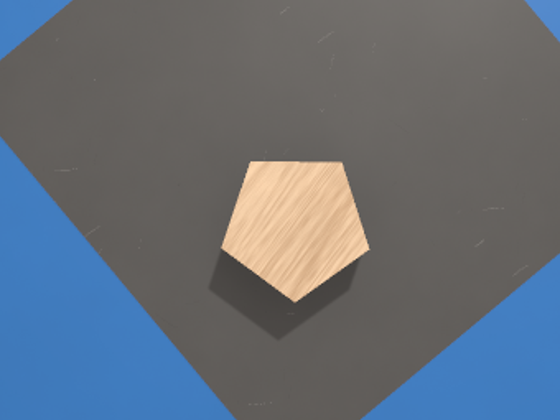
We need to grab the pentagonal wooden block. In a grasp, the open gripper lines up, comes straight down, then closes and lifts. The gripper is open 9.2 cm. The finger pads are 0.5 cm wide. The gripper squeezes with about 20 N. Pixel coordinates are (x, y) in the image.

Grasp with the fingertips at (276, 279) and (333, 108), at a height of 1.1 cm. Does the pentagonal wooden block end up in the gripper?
No.
